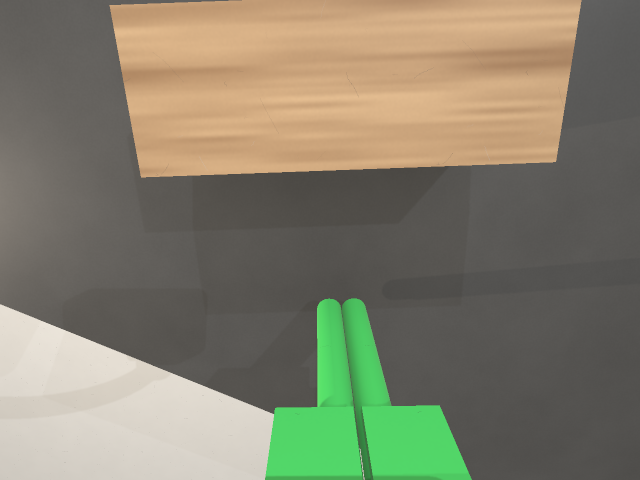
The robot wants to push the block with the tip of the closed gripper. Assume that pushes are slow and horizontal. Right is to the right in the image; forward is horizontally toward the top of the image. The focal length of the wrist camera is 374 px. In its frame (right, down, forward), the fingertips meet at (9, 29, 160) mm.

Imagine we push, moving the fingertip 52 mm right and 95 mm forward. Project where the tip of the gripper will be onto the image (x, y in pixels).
(493, 65)

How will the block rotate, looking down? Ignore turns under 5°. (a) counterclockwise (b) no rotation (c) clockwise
a
